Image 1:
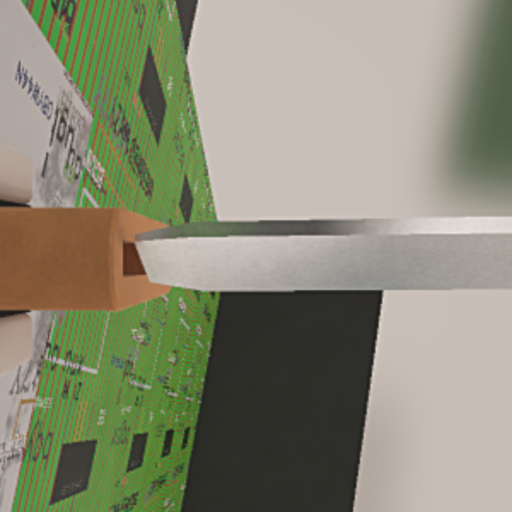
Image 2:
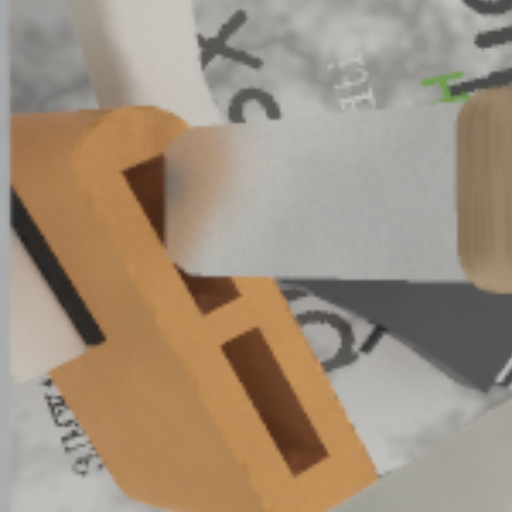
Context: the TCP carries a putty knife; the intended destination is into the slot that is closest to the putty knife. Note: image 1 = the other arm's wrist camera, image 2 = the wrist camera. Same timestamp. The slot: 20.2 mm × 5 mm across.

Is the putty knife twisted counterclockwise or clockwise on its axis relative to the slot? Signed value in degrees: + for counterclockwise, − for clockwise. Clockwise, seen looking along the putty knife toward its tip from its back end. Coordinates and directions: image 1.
-26
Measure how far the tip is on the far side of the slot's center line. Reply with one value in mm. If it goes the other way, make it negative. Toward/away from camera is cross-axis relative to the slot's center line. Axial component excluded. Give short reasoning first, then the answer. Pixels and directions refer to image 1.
Image 1: tip at (142,259), slot at (135,259)
Image 2: tip at (170,202), slot at (183,235)
Let g be the gap along the axis, d the offset away from image 1's camera, and s the offset downward in image 1
s ≈ 0.0 mm
In image 1 it looks 1.0 mm out along the axis: 0.99 g + 0.17 d = 1.0
In image 2 it looks -4.0 mm across the axis (down is positive): 0.86 d + 0.5 s = -4.0
Solving: g = 1.8 mm, d = -4.7 mm
So: -4.7
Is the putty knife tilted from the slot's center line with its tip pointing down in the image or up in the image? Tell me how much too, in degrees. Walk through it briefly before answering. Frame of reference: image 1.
Tip at (142,259)
30 mm back along its center line: (358,257)
If it were straight, that would be at (357,260)
The difference has a component of 3.0 px up in the image
At about 7.28 px/mm, that's 3.0 / 7.28 = 0.4 mm
Its back end leans asin(0.4 / 30) = 1° that way, so its tip points down in the image
So: Down, 1 degree
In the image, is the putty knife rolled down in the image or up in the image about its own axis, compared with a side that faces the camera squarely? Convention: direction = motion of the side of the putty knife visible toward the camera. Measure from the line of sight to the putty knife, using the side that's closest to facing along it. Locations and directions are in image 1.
Up
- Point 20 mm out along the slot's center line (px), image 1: (271,259)
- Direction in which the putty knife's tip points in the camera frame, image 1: [-0.99, 0.01, 0.12]
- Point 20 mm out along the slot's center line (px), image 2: (259,238)
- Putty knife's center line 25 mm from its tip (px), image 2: (269,198)
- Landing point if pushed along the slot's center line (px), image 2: (164,202)
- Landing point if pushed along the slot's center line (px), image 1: (130,259)
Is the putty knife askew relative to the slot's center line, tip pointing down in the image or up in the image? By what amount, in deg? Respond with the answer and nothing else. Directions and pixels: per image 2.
Down, 1 degree
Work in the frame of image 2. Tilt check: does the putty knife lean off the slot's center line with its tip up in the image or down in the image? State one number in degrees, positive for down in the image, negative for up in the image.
1
